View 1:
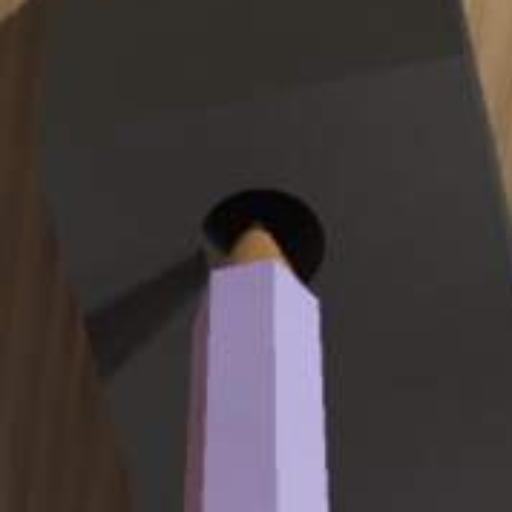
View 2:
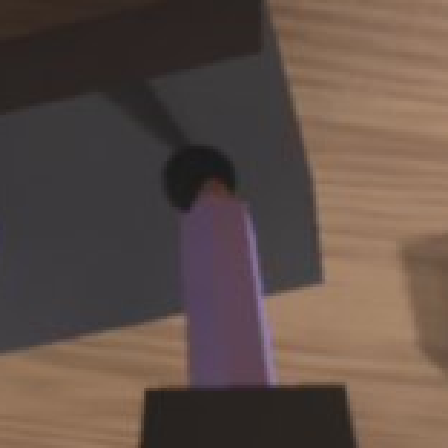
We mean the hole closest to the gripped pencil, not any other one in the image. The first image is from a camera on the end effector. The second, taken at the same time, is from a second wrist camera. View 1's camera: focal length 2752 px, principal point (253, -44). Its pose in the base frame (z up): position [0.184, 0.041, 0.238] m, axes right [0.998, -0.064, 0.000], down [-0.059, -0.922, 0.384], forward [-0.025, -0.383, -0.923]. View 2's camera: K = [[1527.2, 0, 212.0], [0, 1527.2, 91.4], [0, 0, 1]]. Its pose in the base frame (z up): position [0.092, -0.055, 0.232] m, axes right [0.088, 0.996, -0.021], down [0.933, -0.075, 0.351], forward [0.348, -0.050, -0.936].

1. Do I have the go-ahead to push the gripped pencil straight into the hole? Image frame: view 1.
No. Swing the gripped pencil's back end 3.4 deg further from the camera, pivoting on its leading end. Move the gripped pencil 2 mm further from the camera. Then guide it straight in.
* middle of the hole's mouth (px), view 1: (261, 245)
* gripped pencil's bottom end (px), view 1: (255, 226)
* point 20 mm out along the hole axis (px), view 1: (262, 371)
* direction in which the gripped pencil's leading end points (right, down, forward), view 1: [0.00, -0.33, 0.94]
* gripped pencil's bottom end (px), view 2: (212, 177)
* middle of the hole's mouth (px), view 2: (199, 180)
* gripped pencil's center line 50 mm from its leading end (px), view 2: (230, 361)
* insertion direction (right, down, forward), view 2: [0.02, -0.35, 0.94]
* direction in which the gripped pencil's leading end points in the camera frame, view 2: [-0.04, -0.35, 0.94]
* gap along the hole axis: 0 mm
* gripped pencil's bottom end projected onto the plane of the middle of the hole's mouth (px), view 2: (212, 177)
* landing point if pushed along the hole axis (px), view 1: (255, 225)
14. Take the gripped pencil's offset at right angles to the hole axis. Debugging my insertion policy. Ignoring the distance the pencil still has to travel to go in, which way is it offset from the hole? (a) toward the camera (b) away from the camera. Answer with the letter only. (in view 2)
a
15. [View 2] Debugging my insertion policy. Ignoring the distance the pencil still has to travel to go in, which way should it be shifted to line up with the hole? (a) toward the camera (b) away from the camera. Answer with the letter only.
b
